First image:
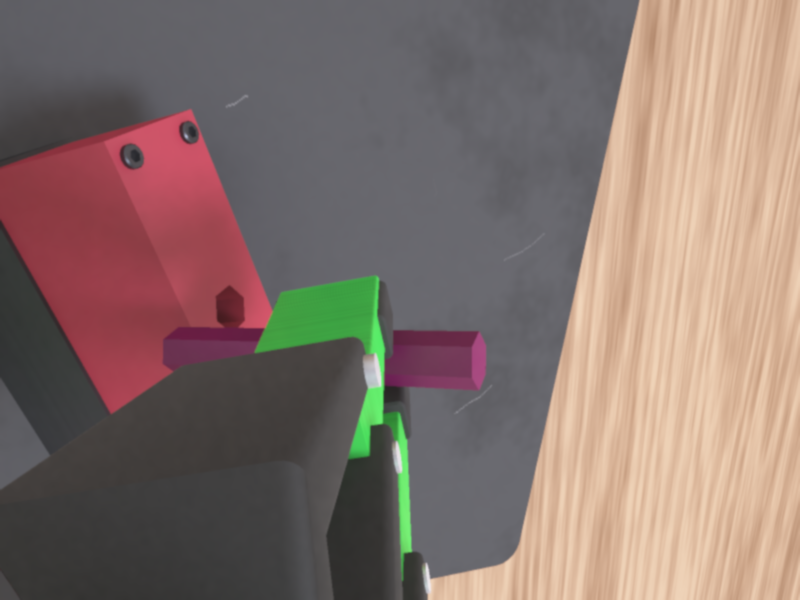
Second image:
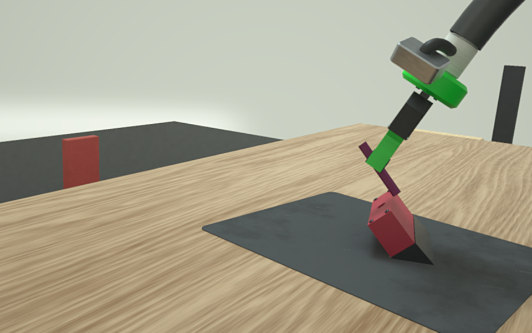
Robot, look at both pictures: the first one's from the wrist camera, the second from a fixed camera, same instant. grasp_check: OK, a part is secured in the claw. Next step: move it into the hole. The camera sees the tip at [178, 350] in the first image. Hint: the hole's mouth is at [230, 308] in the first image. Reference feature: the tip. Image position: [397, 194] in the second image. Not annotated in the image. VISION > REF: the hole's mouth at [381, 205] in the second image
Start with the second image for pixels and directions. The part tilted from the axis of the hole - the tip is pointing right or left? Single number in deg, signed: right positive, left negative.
-1.3
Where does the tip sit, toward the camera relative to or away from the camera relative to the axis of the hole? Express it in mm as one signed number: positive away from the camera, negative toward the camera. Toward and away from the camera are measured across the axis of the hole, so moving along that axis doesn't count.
-6.6
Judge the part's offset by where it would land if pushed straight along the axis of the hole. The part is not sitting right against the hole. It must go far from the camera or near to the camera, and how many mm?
Far from the camera, by 6.6 mm.
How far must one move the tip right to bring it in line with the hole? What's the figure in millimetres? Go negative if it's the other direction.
-25.5
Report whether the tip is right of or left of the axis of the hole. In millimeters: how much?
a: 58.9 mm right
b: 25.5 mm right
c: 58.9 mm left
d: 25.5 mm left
b
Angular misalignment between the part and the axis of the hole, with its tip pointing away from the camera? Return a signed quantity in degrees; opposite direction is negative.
-4.8
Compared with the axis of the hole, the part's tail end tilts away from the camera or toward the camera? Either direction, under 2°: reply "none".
Away
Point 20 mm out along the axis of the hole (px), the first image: [286, 303]
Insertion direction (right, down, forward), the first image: [-0.91, 0.08, 0.42]
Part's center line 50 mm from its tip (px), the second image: [375, 162]
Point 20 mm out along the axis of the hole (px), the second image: [372, 193]
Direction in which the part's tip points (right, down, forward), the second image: [0.56, 0.83, -0.07]
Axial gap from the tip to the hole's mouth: 2.0 mm
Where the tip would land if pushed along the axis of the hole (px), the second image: [397, 195]
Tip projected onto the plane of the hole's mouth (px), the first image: [172, 351]
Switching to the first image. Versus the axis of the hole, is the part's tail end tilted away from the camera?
Yes
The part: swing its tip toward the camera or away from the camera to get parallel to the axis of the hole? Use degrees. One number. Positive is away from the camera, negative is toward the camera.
1.9
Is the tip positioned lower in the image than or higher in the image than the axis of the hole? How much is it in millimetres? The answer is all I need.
Lower, 10.3 mm
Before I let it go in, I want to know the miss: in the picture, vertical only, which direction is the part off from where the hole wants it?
Down
